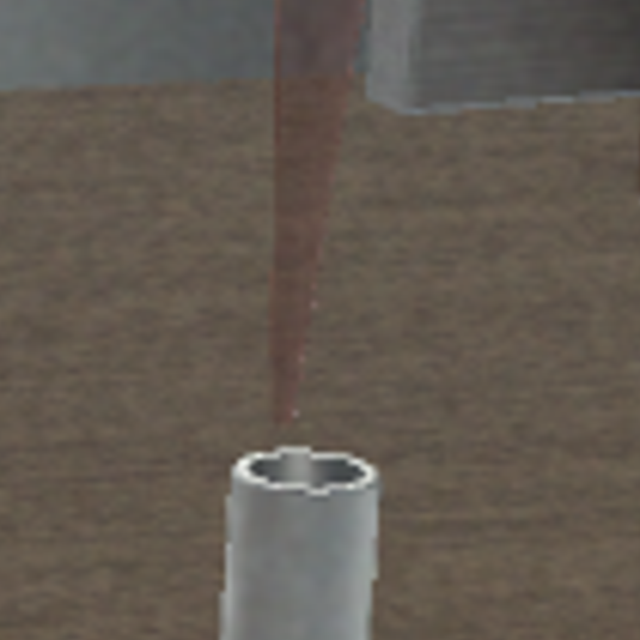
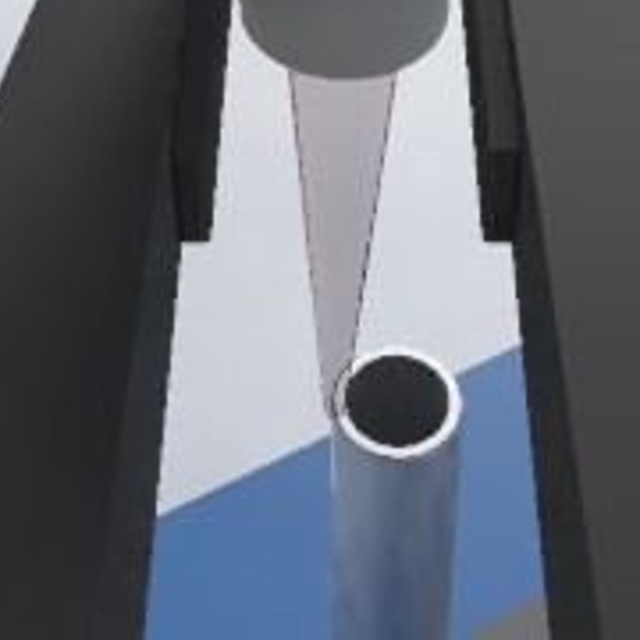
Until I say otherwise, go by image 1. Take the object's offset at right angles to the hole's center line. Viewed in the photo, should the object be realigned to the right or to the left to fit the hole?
Right
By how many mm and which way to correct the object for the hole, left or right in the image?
2.3 mm right
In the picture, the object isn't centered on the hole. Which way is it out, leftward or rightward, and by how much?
Leftward, 2.3 mm
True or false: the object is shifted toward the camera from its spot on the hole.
True
